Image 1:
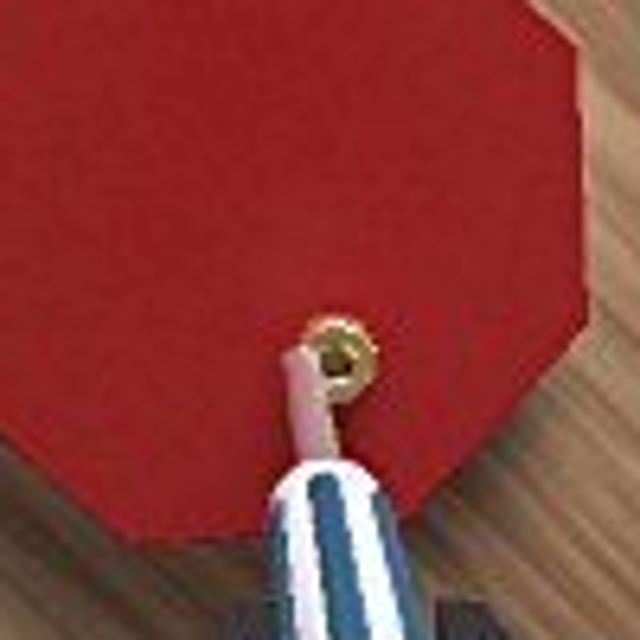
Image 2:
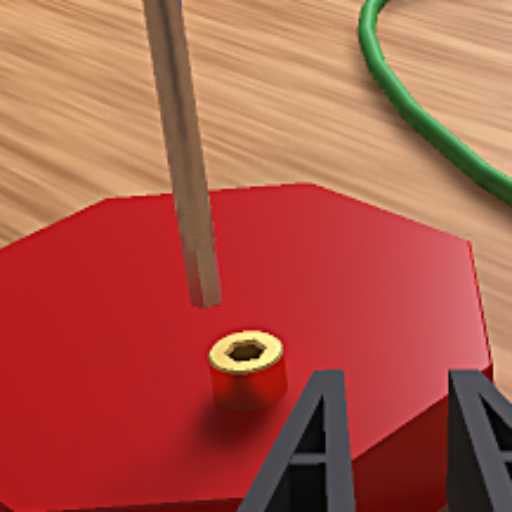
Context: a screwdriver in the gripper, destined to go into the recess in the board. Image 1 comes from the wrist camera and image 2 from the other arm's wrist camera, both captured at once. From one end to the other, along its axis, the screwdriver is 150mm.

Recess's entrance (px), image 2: [245, 350]
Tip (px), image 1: [301, 361]

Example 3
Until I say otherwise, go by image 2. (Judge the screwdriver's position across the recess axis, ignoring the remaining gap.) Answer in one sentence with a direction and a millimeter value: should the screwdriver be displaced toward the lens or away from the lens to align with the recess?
It should be displaced 3 mm toward the lens.

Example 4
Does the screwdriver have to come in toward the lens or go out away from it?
in

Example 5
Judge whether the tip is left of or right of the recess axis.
Left

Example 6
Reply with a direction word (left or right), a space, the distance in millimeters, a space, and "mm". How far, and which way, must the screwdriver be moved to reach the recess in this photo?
right 5 mm
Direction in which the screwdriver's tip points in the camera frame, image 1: [-0.02, -0.27, 0.96]
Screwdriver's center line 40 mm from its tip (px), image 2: [168, 47]

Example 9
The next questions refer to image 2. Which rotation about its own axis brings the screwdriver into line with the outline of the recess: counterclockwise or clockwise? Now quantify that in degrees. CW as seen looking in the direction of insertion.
Can't tell exactly from this view: somewhere between 25° clockwise and 6° counterclockwise. A closer look or another angle would help.
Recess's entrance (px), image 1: [335, 363]
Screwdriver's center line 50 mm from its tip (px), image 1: [316, 451]
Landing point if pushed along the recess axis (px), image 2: [213, 345]
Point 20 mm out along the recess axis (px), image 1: [343, 394]
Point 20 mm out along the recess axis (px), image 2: [229, 233]
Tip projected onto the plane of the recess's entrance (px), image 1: [299, 350]
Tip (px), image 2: [207, 301]
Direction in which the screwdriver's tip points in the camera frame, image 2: [0.08, 0.85, 0.52]
